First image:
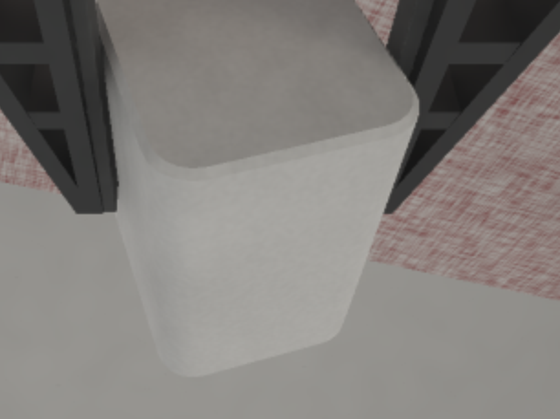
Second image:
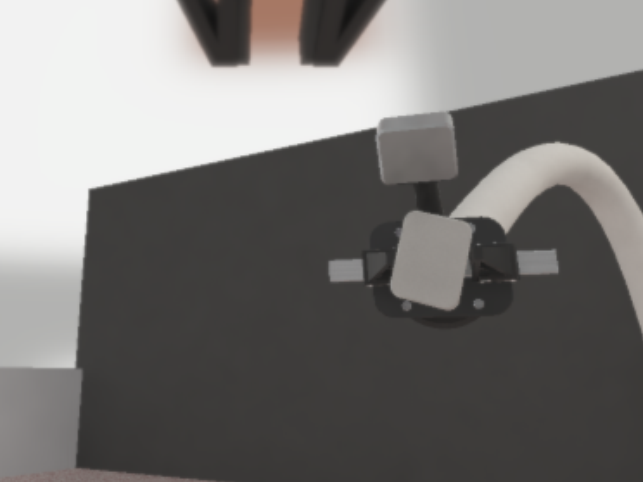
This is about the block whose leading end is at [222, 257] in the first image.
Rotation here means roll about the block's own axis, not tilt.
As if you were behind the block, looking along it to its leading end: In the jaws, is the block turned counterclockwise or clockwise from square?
counterclockwise

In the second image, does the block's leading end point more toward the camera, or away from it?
toward

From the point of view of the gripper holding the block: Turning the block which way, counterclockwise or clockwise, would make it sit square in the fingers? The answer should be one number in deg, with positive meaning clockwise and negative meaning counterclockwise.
17

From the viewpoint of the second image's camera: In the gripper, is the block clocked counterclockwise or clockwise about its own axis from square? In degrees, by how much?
17° clockwise

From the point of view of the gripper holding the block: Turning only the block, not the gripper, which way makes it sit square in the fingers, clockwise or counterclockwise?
clockwise
